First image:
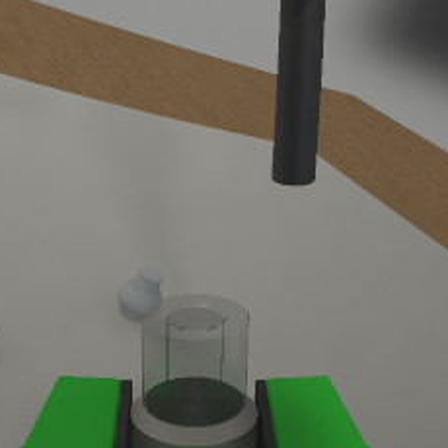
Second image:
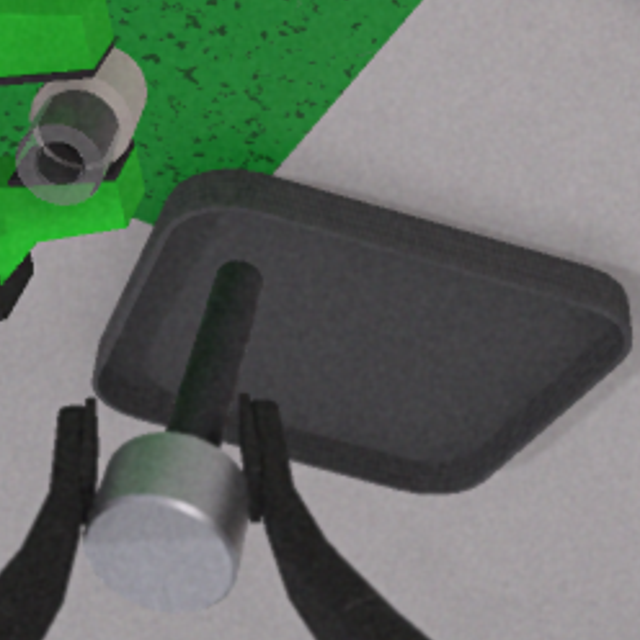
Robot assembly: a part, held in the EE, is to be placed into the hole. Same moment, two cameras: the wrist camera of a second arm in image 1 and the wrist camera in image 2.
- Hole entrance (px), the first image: [195, 315]
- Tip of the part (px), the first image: [293, 178]
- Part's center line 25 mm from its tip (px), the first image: [302, 13]
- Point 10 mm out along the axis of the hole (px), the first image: [196, 241]
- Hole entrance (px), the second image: [59, 165]
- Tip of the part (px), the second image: [239, 280]
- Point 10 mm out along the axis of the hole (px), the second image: [42, 198]
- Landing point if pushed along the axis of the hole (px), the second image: [246, 242]
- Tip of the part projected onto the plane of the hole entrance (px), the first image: [291, 242]
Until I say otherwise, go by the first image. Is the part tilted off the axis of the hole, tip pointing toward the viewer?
No
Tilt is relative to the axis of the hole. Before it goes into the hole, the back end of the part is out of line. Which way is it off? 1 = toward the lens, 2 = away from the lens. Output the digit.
1
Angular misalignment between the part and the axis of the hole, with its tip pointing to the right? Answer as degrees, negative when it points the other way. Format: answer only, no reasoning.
-2
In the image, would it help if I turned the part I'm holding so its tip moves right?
Yes
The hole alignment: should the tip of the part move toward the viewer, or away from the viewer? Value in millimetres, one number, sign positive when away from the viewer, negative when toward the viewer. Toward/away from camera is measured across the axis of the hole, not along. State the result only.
-25.9
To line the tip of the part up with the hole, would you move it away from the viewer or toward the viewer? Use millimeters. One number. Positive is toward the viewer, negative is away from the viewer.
25.9
